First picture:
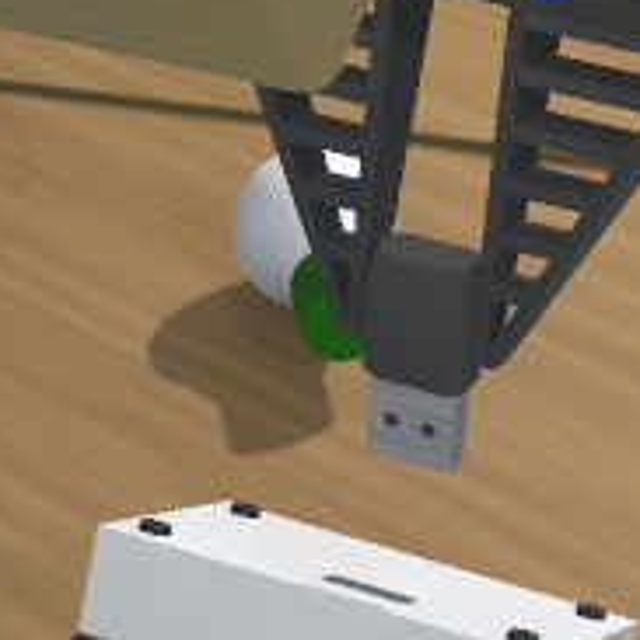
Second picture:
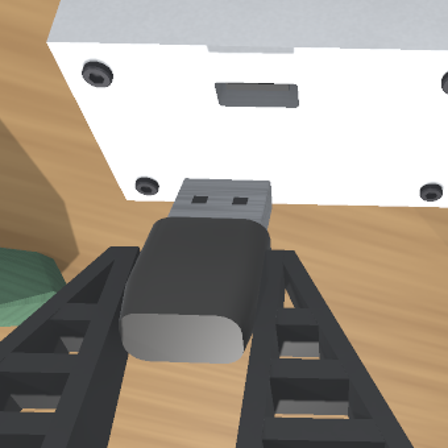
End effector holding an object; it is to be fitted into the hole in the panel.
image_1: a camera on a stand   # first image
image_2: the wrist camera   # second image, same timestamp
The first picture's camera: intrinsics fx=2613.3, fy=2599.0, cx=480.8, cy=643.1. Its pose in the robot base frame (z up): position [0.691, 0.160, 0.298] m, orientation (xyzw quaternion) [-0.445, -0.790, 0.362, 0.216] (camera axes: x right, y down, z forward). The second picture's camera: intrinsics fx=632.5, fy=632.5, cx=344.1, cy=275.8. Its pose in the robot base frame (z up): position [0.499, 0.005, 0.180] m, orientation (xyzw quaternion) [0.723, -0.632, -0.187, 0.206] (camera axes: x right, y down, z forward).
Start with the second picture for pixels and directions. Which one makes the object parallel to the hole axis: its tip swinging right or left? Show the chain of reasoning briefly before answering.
Tip at (229, 192)
20 mm back along its center line: (199, 283)
If it were straight, that would be at (212, 323)
The difference has a component of 15.7 px left
At about 8.51 px/mm, that's 15.7 / 8.51 = 1.8 mm
Its rear end leans asin(1.8 / 20) = 5° that way, so its tip points right
Answer: left
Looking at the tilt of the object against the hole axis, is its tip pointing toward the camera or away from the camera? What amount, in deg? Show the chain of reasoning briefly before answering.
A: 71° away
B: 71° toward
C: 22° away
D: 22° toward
If it were straight, the object would be seen about 55° from end-on
It's seen about 33° from end-on
Its rear end leans 55 - 33 = 22° toward the camera, so its tip points away from the camera
Answer: C
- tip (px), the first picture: (414, 456)
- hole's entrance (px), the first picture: (369, 589)
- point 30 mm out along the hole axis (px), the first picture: (418, 366)
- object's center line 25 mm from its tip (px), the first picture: (427, 282)
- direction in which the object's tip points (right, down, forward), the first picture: [-0.08, 0.82, 0.57]
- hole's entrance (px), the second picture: (257, 95)
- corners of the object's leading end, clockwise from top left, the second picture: (183, 177), (271, 179), (272, 207), (188, 204)
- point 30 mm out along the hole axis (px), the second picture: (238, 264)
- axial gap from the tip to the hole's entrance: 18.8 mm
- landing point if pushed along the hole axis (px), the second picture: (241, 92)
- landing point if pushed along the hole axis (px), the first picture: (384, 594)
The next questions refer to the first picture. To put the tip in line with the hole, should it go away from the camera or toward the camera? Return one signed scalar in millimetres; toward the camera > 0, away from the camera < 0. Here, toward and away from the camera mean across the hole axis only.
-1.3
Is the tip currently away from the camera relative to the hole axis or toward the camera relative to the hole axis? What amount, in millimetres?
toward, 1.3 mm
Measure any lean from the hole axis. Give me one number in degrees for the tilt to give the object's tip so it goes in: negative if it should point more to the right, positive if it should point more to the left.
+7°
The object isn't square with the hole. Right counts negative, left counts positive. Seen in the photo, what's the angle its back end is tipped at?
7°
